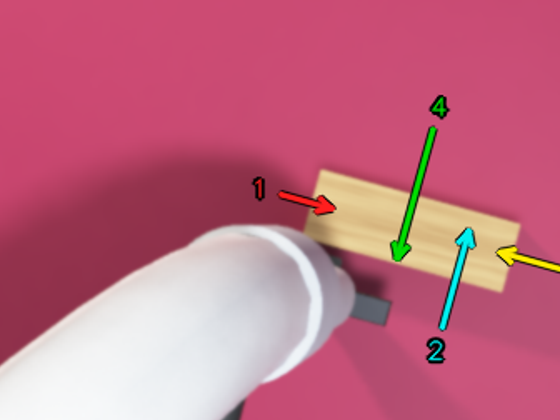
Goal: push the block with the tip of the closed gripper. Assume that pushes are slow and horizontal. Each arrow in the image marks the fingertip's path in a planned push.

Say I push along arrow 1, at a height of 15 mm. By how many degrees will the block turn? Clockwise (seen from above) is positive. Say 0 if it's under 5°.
0
